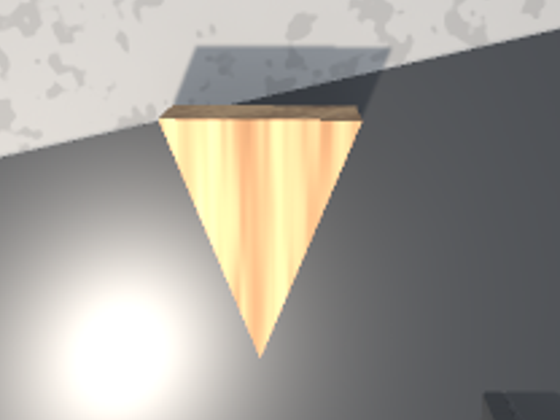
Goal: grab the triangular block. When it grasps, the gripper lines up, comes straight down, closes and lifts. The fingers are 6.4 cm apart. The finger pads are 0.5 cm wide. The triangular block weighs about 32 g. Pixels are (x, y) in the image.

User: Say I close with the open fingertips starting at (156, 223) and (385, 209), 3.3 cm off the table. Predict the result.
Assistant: The fingers miss it, and close on air.
